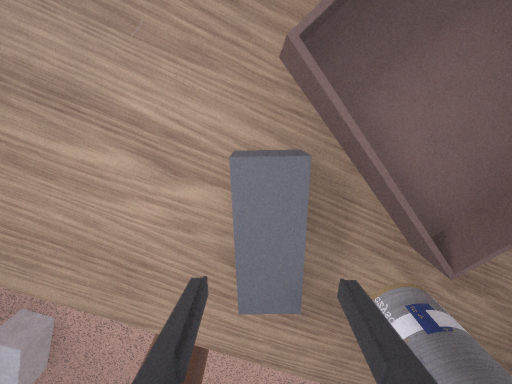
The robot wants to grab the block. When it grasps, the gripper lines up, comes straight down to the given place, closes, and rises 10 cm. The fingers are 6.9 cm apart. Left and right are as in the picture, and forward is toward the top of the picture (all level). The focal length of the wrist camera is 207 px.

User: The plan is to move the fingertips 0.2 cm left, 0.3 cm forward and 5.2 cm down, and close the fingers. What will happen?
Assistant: It's held firmly, and lifts cleanly.

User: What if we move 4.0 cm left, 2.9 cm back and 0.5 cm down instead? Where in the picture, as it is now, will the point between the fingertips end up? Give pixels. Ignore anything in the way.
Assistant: (204, 318)

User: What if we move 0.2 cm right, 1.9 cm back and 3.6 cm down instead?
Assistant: (272, 269)
